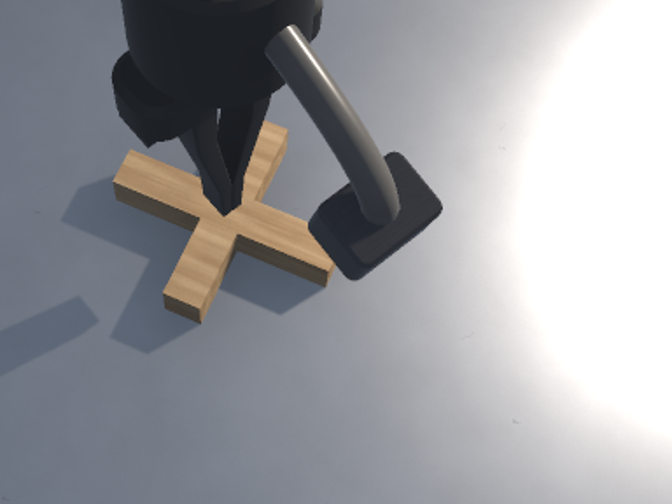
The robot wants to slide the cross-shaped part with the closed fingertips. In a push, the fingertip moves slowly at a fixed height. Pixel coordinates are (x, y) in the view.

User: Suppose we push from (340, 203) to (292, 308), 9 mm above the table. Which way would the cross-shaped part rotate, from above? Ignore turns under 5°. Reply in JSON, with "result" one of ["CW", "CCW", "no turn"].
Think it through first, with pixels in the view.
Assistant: In the view, it goes mostly down.
The center of mass is at (227, 218).
The push's line passes right of the center of mass.
Pushing down, right of the center of mass, turns it clockwise.
Answer: {"result": "CW"}
